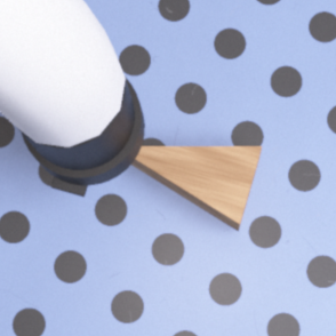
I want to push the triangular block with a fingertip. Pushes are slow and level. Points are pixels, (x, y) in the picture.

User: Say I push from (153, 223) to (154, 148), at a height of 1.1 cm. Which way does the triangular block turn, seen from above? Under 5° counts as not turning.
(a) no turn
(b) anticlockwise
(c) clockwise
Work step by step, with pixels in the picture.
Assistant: In the picture, it goes mostly up.
The center of mass is at (205, 177).
The push's line passes left of the center of mass.
Pushing up, left of the center of mass, turns it clockwise.
Answer: c
